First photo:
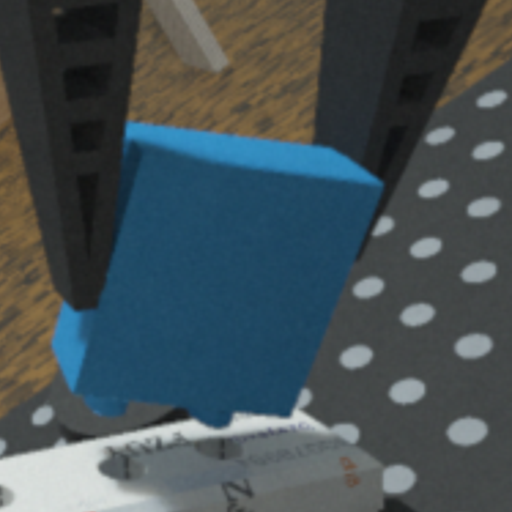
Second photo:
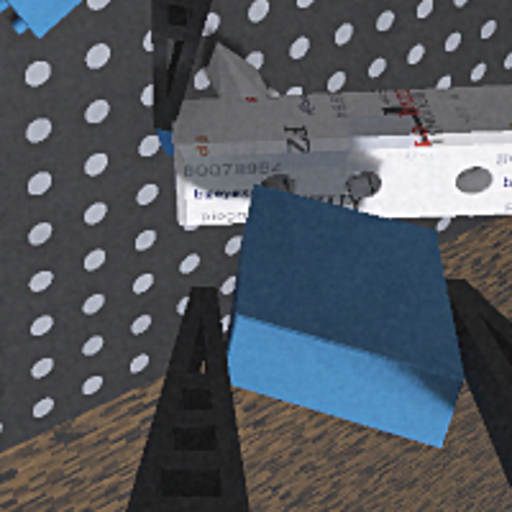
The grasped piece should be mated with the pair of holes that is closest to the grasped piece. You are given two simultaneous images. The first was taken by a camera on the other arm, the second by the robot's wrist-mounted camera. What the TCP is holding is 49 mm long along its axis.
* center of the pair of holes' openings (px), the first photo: (170, 457)
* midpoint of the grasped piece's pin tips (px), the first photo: (156, 412)
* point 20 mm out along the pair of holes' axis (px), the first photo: (168, 349)
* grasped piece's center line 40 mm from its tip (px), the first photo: (226, 203)
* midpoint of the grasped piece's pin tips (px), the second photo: (335, 218)
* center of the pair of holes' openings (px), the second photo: (320, 186)
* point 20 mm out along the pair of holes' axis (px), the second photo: (339, 256)
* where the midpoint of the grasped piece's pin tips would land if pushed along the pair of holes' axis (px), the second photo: (327, 192)
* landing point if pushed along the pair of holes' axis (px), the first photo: (157, 454)

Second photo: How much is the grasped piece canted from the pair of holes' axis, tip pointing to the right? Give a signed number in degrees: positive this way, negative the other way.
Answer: 8

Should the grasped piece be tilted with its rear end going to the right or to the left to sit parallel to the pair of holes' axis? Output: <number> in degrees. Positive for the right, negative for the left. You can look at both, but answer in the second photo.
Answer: 8

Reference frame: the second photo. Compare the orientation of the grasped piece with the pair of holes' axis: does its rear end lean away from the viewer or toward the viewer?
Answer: toward

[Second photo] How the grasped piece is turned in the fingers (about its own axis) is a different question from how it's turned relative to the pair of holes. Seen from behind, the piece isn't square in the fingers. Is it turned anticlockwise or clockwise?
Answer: clockwise

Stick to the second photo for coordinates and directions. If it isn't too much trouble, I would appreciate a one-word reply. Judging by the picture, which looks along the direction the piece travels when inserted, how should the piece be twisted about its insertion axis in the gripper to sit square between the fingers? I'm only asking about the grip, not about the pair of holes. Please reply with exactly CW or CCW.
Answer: CCW

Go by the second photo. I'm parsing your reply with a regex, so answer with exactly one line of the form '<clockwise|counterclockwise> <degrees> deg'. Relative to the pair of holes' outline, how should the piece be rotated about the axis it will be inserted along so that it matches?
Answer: counterclockwise 11 deg

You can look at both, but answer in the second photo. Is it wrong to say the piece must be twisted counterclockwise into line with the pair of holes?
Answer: No

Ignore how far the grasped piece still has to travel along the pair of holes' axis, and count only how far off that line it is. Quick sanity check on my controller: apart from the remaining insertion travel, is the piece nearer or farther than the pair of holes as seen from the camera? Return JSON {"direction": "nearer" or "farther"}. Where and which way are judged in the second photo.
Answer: {"direction": "farther"}

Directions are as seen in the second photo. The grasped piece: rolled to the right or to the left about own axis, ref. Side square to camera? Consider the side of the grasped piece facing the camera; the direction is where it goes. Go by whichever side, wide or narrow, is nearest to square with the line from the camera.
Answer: right
